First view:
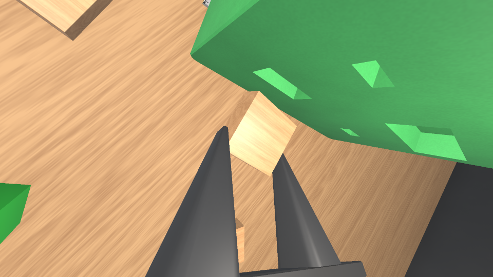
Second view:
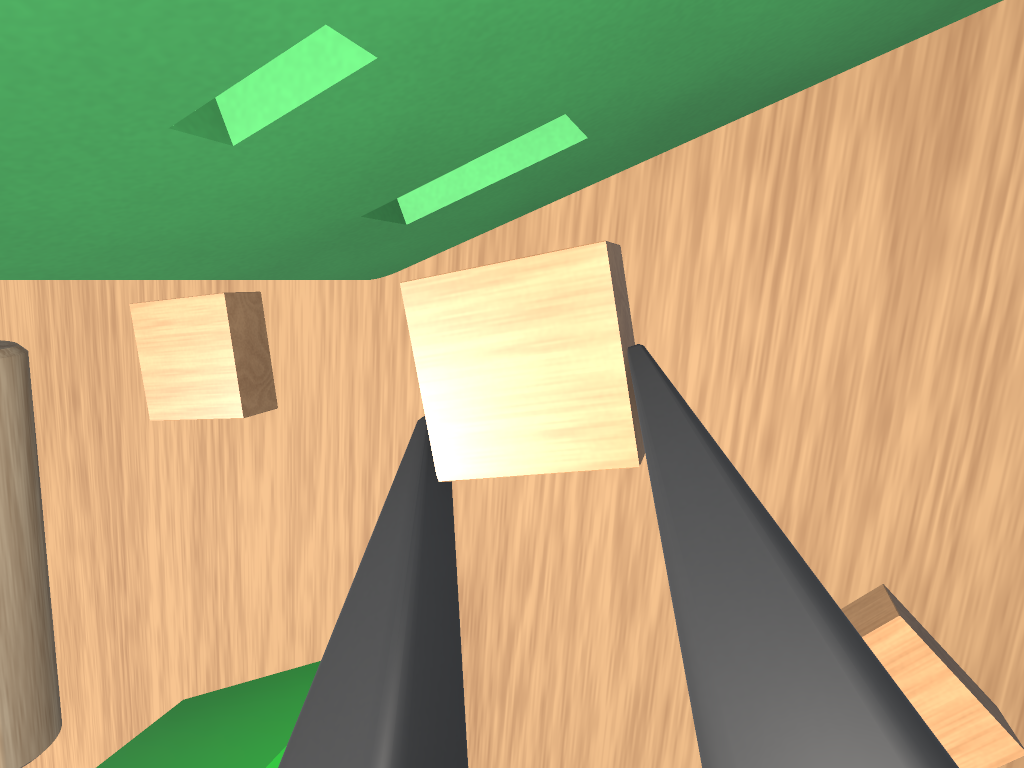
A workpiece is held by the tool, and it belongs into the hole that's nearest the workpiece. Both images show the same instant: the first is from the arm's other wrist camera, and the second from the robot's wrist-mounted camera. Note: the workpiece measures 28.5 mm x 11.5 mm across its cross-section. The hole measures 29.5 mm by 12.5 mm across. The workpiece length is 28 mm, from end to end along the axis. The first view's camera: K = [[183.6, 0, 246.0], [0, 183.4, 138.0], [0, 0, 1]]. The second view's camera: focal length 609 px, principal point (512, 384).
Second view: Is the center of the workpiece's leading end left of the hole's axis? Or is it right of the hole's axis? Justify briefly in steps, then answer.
Leading end at (510, 263), hole at (475, 177)
Gap along the axis ≈ 12.0 mm
Pushed straight in, it lands at (480, 179)
Its miss has a component of 4.6 px right
Scale that way ≈ 7.45 px/mm
Offset = 4.6 / 7.45 = 0.6 mm
Final answer: Right
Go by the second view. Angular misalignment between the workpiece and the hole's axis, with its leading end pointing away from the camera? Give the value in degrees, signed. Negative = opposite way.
-4
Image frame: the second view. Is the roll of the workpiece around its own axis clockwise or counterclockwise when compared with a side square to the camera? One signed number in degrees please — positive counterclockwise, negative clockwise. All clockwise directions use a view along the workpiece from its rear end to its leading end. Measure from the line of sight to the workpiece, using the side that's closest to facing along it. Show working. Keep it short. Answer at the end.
Across its leading end, its midline runs from (419, 281) to (613, 242)
Square to the camera, that would run from (408, 281) to (613, 245)
So it's rolled about 18° counterclockwise
Final answer: +18
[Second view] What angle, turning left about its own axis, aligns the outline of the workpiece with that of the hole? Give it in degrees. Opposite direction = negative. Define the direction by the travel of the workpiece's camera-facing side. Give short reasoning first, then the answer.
Across its leading end, its midline runs from (419, 281) to (613, 242)
Matched to the hole, that would run from (419, 281) to (613, 242)
So it's rolled about 0°
Final answer: 0
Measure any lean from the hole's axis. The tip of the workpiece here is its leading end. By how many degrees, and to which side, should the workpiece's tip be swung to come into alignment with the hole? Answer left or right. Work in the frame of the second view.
10 degrees, left
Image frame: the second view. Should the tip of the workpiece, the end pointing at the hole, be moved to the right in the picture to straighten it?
No
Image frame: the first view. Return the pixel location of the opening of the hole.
(283, 85)
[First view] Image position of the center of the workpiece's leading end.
(271, 109)
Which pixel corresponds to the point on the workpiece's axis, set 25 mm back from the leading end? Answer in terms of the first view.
(246, 154)
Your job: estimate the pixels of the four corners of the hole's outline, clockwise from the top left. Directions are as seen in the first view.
(252, 71), (269, 67), (312, 98), (293, 99)
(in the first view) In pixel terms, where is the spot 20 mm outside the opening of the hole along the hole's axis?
(268, 125)
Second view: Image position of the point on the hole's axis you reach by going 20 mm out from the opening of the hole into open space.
(525, 319)
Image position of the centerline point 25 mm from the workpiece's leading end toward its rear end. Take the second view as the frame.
(540, 440)
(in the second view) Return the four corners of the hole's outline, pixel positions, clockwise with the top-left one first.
(360, 216), (565, 114), (587, 137), (406, 224)
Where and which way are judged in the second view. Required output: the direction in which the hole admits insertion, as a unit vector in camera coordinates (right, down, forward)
[-0.34, -0.94, -0.04]
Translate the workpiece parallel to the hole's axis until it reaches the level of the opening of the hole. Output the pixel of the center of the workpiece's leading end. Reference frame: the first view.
(280, 86)
